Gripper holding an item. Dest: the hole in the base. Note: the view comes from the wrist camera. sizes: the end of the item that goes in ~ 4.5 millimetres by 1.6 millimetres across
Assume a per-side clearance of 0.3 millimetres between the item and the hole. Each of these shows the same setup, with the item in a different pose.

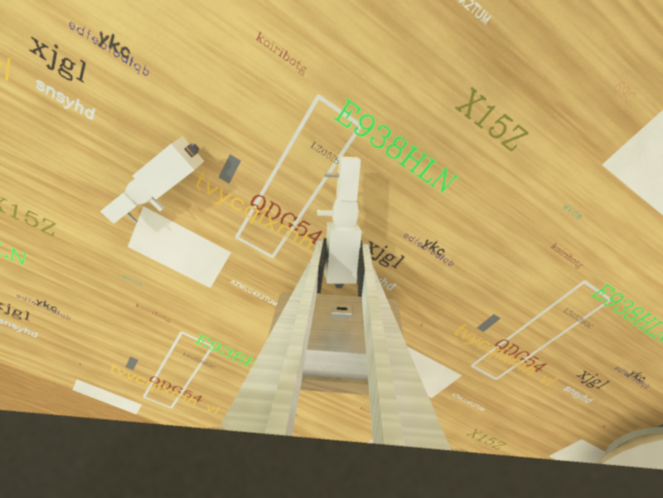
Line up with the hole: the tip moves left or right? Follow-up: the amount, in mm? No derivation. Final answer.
2.1 mm right

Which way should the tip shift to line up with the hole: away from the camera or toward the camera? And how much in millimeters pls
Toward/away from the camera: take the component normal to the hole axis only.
0.8 mm away

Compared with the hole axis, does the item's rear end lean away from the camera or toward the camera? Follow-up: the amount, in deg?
10.9° away
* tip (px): (338, 287)

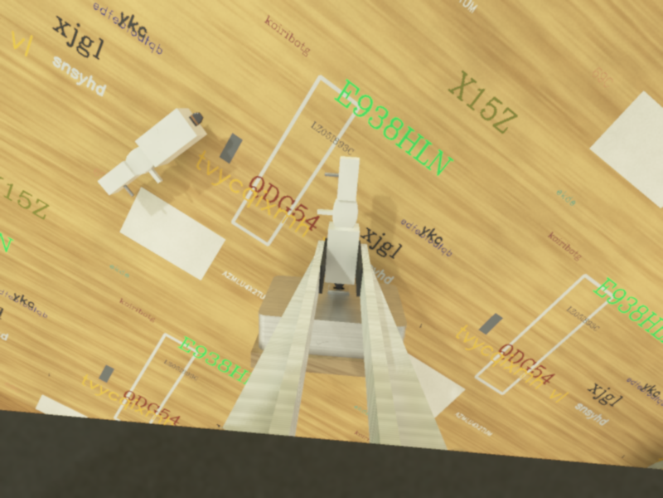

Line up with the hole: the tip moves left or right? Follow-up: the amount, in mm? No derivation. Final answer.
0.0 mm

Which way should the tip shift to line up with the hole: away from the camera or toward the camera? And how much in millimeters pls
0.0 mm

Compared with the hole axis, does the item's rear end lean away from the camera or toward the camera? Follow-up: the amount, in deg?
0.0°
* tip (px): (338, 287)

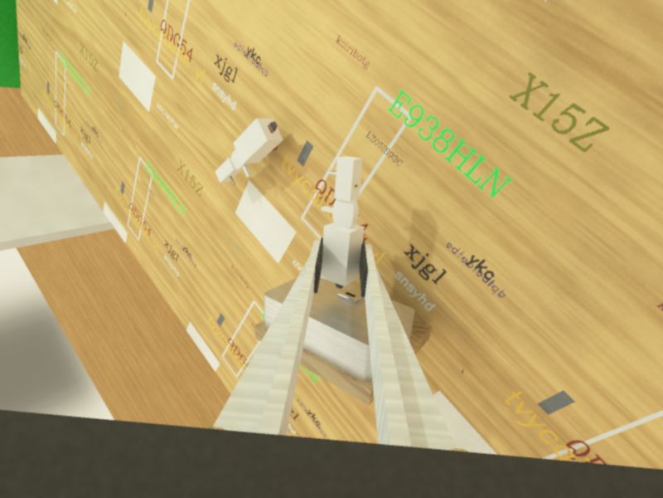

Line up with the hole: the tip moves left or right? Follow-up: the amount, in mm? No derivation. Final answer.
5.3 mm right

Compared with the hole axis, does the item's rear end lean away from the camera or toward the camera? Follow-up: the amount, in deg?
0.0°
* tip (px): (339, 287)
